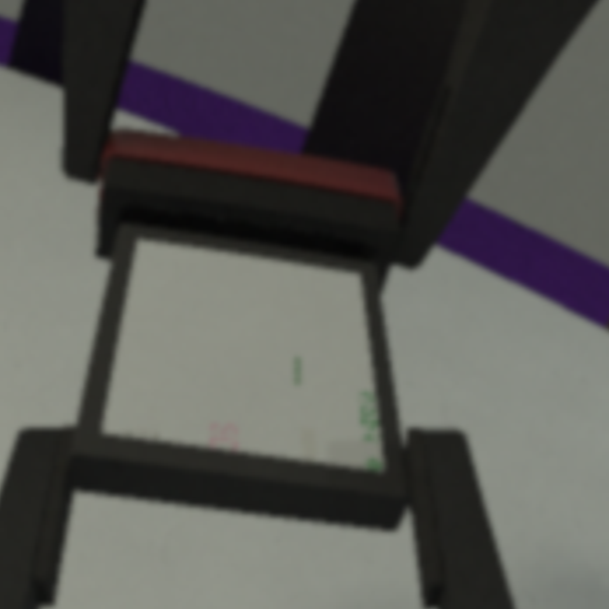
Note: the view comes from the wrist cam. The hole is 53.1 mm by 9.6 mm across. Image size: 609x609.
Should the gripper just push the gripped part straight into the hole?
Yes. It's lined up and straight, so slide it straight in.
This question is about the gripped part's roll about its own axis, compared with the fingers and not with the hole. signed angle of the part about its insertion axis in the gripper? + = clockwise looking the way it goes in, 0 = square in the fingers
+11°
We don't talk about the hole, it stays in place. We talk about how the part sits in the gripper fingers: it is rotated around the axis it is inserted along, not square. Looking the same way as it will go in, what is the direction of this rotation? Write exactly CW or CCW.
CW
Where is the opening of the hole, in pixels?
(246, 244)
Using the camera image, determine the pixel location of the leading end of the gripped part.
(246, 259)
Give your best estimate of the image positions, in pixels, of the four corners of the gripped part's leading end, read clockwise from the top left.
(119, 223), (378, 264), (367, 297), (115, 258)
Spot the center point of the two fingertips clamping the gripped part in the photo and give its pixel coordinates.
(241, 438)
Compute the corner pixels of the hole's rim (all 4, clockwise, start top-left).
(120, 205), (378, 246), (366, 283), (115, 245)
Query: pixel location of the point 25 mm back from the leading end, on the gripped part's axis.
(244, 337)
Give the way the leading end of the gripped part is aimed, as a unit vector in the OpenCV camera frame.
[0.00, -0.74, 0.68]
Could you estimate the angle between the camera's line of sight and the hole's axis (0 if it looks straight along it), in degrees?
33
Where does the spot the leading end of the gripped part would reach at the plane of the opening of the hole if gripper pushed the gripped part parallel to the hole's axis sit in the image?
(247, 242)
